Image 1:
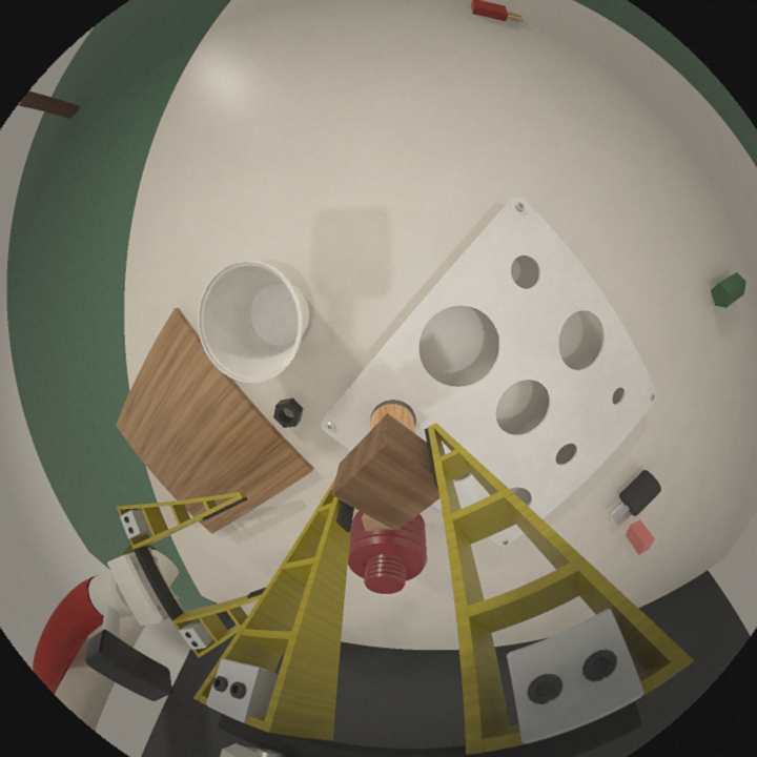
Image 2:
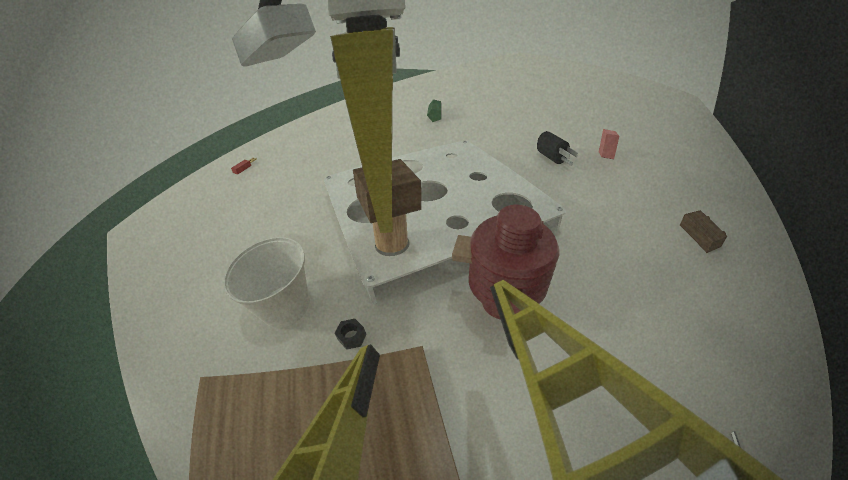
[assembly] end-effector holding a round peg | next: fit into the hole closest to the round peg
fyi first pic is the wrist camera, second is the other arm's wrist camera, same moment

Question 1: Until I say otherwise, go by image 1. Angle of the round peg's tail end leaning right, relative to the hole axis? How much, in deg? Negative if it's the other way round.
1.8
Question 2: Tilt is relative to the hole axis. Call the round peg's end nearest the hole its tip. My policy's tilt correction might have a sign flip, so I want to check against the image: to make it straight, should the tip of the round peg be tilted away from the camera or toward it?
The tip should be tilted away from the camera.
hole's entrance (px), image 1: (393, 420)
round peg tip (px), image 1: (392, 423)
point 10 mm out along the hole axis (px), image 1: (392, 429)
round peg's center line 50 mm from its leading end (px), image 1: (392, 489)
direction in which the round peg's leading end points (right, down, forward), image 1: [0.04, -0.35, 0.94]
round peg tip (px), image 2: (391, 241)
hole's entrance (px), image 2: (392, 244)
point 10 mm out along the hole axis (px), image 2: (390, 232)
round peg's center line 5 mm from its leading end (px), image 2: (390, 236)
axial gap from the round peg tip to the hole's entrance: 3 mm
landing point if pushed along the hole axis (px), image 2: (392, 244)
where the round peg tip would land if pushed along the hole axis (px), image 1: (392, 421)
